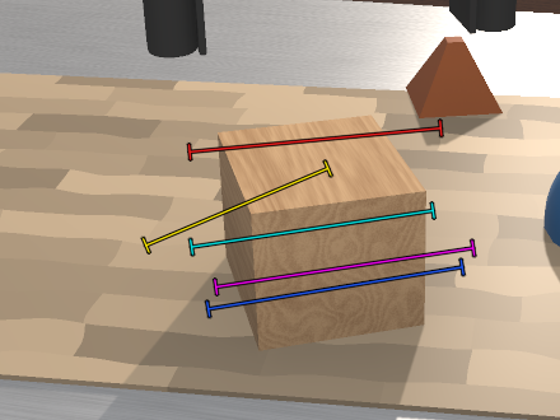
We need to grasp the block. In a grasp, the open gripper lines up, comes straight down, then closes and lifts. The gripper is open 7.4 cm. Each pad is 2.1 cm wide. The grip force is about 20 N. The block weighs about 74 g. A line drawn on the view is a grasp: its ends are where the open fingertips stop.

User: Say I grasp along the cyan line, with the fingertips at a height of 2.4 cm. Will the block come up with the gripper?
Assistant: Yes
